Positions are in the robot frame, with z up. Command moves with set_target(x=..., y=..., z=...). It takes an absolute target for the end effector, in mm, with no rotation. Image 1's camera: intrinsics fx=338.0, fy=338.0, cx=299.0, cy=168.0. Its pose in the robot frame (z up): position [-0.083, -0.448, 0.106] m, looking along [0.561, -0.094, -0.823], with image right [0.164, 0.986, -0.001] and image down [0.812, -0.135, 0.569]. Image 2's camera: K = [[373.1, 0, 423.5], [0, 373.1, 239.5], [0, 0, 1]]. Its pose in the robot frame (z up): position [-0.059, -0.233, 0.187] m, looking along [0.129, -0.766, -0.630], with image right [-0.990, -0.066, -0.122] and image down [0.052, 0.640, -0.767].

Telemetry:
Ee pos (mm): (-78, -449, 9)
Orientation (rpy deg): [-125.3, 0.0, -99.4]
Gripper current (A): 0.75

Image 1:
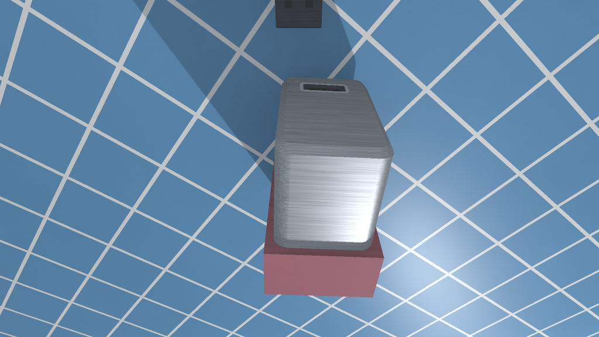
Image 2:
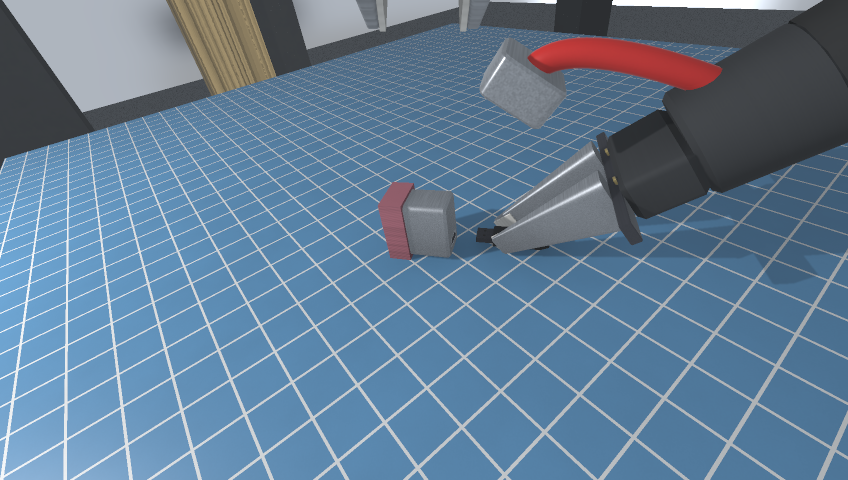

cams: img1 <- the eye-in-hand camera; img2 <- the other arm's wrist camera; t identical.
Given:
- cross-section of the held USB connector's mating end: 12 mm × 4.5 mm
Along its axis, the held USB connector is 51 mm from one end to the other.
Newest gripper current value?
0.75 A
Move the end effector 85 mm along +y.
set_target(x=-78, y=-364, z=9)
